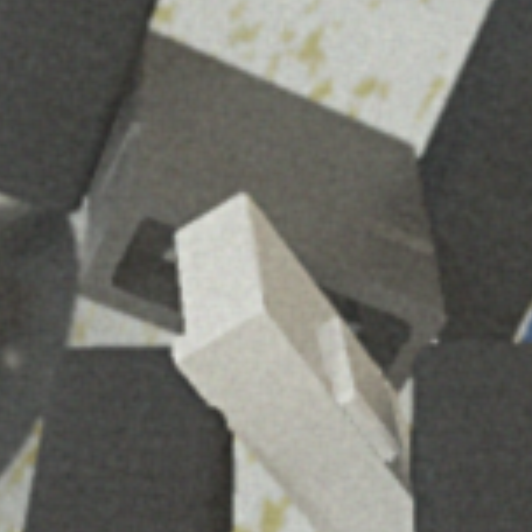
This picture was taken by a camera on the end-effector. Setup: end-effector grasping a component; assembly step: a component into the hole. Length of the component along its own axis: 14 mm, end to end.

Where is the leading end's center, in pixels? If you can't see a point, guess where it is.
(291, 318)
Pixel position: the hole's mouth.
(264, 305)
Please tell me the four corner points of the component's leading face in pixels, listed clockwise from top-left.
(172, 232), (244, 188), (401, 397), (333, 436)
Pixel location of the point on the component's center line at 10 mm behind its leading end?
(310, 415)
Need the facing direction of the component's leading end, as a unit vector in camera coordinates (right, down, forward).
[-0.15, -0.61, 0.78]
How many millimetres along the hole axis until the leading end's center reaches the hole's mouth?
3.4 mm
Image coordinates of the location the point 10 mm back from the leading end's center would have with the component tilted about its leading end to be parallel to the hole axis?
(297, 415)
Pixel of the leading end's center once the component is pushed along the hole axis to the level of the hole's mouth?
(289, 288)
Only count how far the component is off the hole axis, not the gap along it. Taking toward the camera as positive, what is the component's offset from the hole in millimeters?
1.1 mm
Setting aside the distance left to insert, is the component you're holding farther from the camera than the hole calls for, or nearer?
Nearer
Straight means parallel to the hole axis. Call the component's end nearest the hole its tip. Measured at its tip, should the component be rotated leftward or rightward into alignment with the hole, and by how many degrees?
Rightward, 4.1°
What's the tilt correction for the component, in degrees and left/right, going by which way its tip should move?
4.1° right
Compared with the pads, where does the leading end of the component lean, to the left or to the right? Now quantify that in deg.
6.2° left
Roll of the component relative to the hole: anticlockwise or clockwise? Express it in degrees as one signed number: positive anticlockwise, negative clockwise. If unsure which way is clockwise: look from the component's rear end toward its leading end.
-32.1
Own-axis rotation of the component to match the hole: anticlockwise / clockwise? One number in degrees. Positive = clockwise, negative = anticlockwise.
-32.1
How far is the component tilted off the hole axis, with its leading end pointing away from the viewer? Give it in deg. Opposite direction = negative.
-0.3
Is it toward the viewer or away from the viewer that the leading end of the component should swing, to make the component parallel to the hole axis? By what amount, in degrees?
0.3° away
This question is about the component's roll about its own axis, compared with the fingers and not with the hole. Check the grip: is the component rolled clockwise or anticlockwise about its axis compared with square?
Anticlockwise
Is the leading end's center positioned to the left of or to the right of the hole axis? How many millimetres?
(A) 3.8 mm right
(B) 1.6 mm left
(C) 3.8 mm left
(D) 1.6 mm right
D
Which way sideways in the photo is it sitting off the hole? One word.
right
